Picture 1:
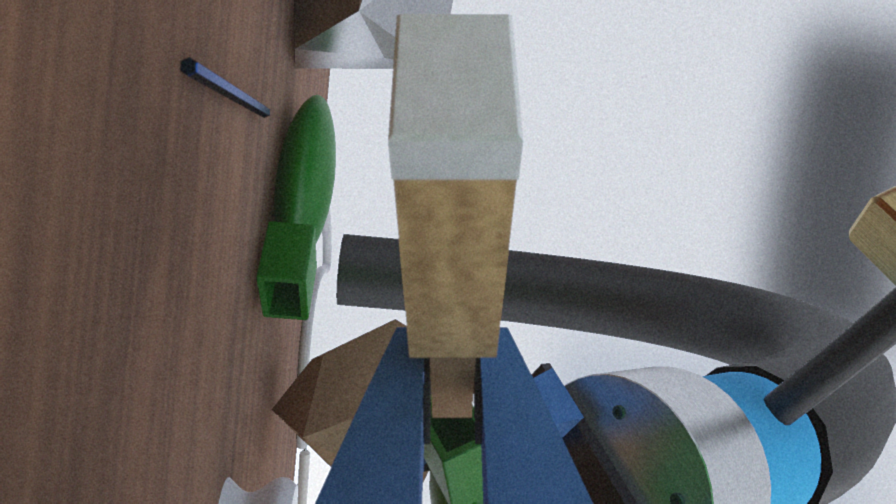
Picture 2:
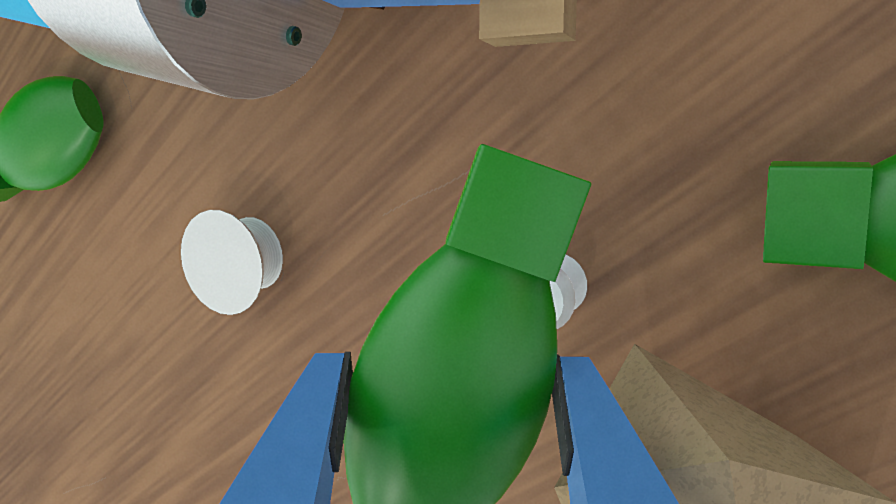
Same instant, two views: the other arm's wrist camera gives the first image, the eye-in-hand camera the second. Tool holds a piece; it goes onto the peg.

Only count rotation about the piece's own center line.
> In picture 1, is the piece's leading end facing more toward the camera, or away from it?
Toward
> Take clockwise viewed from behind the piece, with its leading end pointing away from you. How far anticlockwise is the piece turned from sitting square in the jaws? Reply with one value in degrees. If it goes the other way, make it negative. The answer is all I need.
0
